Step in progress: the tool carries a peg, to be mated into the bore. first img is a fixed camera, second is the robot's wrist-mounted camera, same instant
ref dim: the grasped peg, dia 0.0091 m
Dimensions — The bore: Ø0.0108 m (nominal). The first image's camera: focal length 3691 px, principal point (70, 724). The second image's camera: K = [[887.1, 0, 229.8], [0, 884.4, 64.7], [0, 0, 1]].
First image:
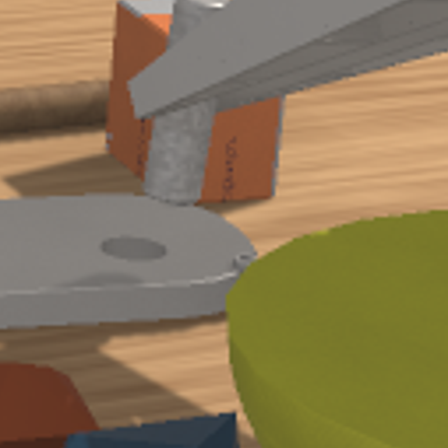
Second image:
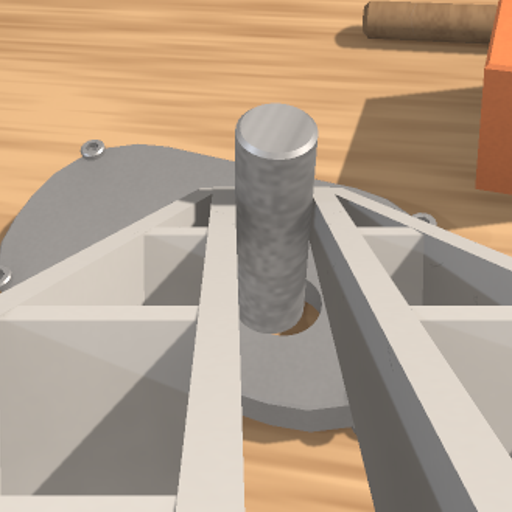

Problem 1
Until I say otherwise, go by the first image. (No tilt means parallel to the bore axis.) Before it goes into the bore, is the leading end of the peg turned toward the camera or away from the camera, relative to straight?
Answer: toward
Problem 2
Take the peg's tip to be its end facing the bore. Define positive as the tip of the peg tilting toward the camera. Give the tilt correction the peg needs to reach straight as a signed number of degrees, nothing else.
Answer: -5.2
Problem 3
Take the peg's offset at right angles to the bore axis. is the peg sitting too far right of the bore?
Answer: yes
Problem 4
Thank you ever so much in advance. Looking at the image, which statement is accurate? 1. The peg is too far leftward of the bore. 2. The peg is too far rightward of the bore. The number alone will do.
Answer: 2
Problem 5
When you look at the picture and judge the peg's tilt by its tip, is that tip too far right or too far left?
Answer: The tip is too far left.
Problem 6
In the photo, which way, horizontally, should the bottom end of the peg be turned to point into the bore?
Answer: Right
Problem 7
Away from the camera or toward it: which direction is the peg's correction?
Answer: Away from the camera.
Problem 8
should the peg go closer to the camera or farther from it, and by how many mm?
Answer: farther from the camera, 7.4 mm
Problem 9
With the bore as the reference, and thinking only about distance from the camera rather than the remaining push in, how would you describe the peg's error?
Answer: Closer to the camera than the target
